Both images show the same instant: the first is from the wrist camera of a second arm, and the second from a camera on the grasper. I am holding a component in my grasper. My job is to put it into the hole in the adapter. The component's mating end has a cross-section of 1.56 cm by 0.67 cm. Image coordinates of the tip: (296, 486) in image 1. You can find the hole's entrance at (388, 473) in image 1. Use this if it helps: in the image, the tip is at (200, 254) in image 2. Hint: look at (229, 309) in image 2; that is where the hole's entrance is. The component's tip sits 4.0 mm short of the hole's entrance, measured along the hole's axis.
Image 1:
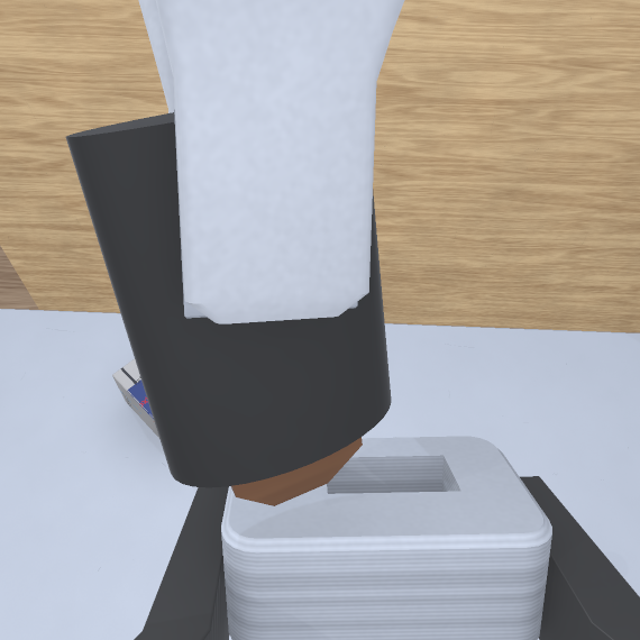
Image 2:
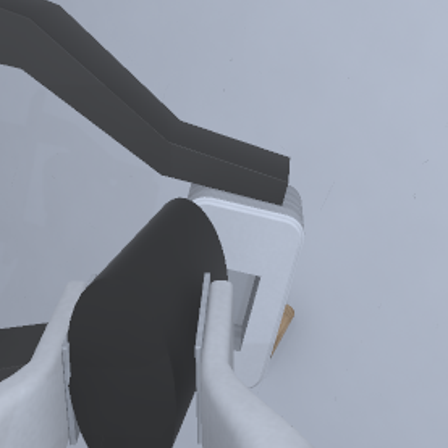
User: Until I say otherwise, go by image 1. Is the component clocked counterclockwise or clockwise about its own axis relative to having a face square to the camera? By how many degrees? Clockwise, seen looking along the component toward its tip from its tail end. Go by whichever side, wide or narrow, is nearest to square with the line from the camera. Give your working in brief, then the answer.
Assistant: Across its tip, its midline runs from (269, 497) to (322, 475)
Square to the camera, that would run from (268, 492) to (324, 480)
So it's rolled about 15° counterclockwise
Answer: 15 deg counterclockwise
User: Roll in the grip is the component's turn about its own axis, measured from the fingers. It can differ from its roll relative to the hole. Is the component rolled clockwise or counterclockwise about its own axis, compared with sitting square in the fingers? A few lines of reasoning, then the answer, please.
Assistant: Across its tip, its midline runs from (269, 497) to (322, 475)
Square in the fingers, that would run from (268, 495) to (323, 478)
So it's rolled about 8° counterclockwise
Answer: Counterclockwise
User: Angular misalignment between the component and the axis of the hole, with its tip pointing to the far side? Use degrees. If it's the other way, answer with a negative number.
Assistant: 9
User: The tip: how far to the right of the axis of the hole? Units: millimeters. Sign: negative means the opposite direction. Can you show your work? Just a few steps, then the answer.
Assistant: Tip at (296, 486), hole at (388, 473)
Gap along the axis ≈ 4.0 mm
Pushed straight in, it lands at (297, 515)
Its miss has a component of 91.2 px left
Scale that way ≈ 7.69 px/mm
Offset = 91.2 / 7.69 = 11.9 mm
Answer: -11.9
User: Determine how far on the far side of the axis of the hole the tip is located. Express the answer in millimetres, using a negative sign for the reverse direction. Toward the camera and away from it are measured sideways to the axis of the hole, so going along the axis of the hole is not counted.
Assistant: -9.6
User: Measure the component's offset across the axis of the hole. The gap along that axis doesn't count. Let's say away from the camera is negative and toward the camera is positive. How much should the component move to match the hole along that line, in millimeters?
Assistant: -9.6 mm
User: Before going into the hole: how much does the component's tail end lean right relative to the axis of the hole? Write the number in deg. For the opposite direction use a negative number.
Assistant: -6
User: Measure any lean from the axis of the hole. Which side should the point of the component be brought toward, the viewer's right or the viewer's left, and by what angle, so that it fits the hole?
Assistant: The viewer's left, 6°
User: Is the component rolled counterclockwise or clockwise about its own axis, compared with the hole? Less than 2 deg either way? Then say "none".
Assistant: Counterclockwise
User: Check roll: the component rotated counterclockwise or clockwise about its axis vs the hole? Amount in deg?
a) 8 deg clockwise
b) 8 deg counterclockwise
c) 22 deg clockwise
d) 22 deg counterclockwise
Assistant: d
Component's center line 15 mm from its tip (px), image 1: (276, 382)
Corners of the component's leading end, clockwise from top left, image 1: (265, 489), (317, 468), (327, 483), (274, 506)
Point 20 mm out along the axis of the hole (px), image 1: (392, 336)
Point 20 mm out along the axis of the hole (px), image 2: (221, 380)
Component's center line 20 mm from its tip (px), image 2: (171, 300)
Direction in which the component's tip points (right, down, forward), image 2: [0.13, -0.07, 0.99]
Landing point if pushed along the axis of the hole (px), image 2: (202, 244)
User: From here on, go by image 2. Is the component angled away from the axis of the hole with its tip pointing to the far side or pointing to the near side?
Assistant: Far side
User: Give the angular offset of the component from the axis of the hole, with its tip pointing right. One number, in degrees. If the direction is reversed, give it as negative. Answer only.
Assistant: 8
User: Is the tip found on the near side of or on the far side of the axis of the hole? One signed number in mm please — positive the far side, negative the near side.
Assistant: -13.4
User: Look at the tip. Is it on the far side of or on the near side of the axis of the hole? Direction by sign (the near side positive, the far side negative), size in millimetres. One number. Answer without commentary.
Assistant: 13.4
